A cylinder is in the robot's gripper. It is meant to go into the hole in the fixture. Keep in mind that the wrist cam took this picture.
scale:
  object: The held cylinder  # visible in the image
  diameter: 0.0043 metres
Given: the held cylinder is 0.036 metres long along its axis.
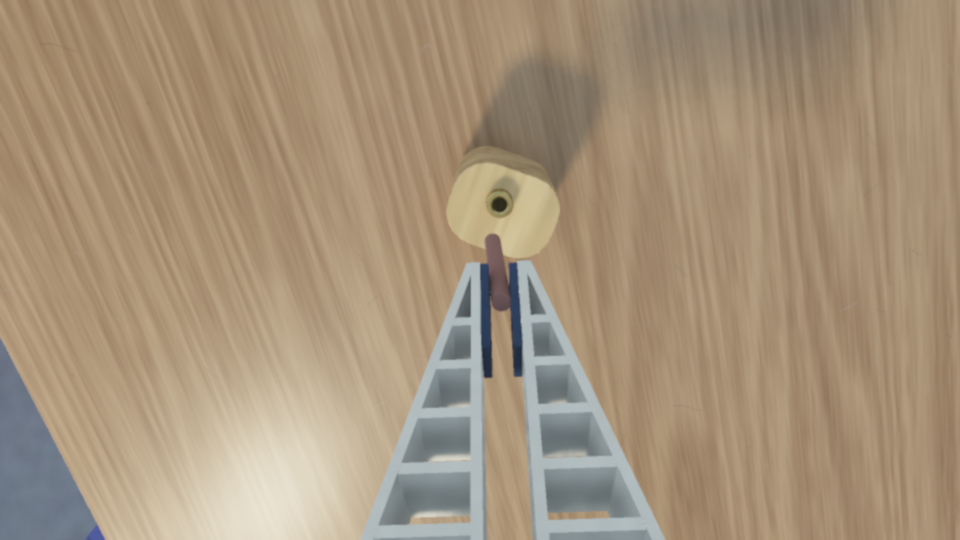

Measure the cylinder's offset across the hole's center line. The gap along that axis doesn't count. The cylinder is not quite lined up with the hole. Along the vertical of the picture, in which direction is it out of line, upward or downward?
Upward

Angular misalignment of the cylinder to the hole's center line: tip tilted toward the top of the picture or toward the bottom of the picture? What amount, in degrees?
5 deg up

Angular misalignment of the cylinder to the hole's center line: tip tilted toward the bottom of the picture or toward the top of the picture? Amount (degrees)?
5 deg up
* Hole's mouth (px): x=499, y=205
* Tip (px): x=492, y=240
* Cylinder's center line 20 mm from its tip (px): x=497, y=272
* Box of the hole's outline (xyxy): [491, 197, 507, 212]
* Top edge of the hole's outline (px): x=499, y=197
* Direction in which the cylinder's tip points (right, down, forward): [-0.04, -0.40, 0.92]

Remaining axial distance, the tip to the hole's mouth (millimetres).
Can't tell exactly when looking along the axis: about 31 to 54 mm. A side view would settle it.
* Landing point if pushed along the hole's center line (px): x=491, y=201
